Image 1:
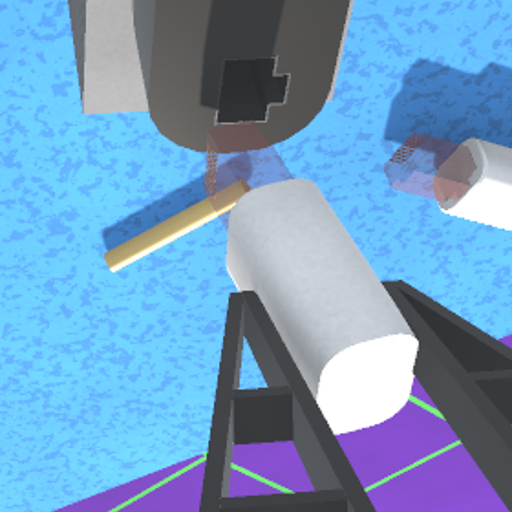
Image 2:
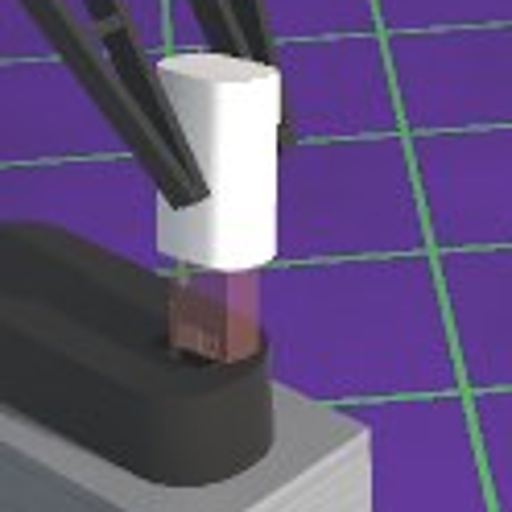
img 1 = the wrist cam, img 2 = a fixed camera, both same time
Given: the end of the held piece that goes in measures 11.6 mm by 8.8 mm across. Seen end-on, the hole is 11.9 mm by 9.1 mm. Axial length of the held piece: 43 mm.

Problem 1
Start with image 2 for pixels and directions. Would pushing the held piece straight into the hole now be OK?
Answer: No. Tilt the held piece's back end 5° to the left and 12° toward the viewer, pivoting on its leading end. Move the held piece 4 mm to the left and 8 mm away from the viewer. Then slide it straight in.

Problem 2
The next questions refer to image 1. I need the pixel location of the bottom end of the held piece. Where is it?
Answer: (227, 155)

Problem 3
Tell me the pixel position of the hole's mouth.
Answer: (245, 91)

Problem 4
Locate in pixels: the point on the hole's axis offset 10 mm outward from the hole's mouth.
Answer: (258, 142)

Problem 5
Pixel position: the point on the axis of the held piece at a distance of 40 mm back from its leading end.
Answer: (355, 368)

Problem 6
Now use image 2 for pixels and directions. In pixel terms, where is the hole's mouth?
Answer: (189, 347)

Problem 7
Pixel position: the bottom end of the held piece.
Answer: (213, 348)

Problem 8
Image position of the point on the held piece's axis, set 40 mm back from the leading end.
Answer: (217, 86)

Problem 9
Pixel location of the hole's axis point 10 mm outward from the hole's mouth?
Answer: (184, 291)

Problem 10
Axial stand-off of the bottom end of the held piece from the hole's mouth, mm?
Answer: 4 mm

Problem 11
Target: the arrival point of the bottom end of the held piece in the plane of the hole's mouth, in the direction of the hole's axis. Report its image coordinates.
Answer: (215, 373)

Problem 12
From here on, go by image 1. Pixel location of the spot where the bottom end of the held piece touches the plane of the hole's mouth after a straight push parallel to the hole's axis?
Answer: (222, 133)

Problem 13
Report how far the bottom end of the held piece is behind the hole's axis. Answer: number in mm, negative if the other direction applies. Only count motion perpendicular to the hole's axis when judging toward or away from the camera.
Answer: 7

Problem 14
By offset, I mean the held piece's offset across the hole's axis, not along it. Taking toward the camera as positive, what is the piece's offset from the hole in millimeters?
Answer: -7 mm
